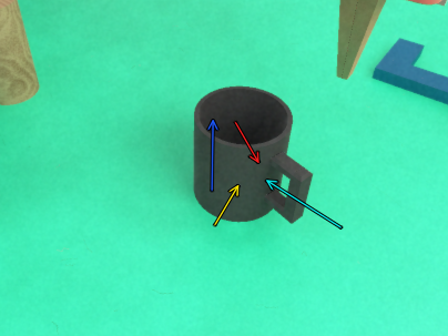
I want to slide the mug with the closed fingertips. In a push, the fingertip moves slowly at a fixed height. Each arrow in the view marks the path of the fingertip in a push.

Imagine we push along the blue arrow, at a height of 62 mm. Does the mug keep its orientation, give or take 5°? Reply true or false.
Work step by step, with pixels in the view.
The push goes from (211, 190) to (213, 120).
In the view, it goes mostly up.
The center of mass is at (244, 163). Projected to the push's height, it's at (247, 135).
The push's line passes left of the center of mass.
Pushing up, left of the center of mass, turns it clockwise.
Answer: false
